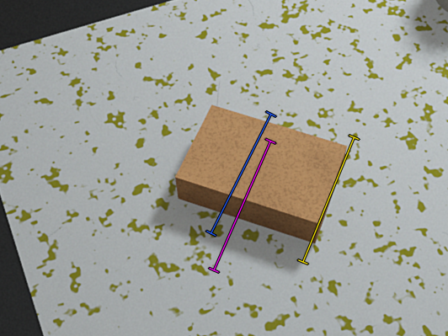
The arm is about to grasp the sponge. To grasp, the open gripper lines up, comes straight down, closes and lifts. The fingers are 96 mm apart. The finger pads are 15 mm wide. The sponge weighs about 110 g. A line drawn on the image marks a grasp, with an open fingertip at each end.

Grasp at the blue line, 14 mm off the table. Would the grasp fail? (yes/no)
no
